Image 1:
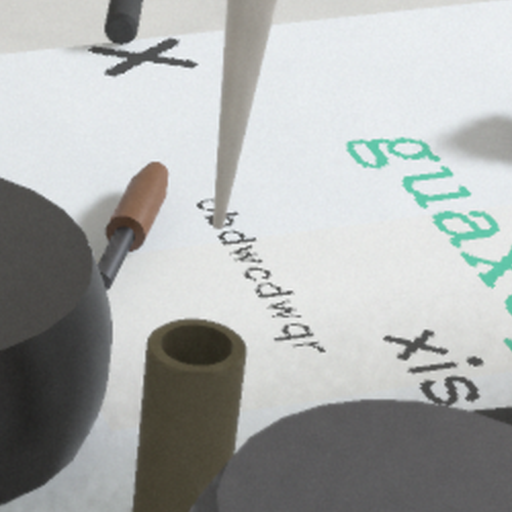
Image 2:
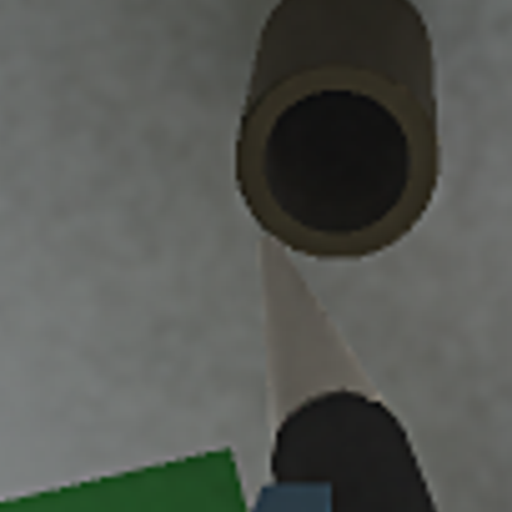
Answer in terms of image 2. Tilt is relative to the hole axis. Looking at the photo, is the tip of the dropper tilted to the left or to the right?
To the left.

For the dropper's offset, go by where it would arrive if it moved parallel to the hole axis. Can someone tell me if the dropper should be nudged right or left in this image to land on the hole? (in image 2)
It should be nudged right.

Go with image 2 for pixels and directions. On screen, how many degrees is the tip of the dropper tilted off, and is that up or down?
3.6°, up

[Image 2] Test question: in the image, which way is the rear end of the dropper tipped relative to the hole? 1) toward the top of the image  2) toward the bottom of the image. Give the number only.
2

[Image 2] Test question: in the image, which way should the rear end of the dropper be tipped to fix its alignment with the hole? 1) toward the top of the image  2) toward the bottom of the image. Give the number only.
1
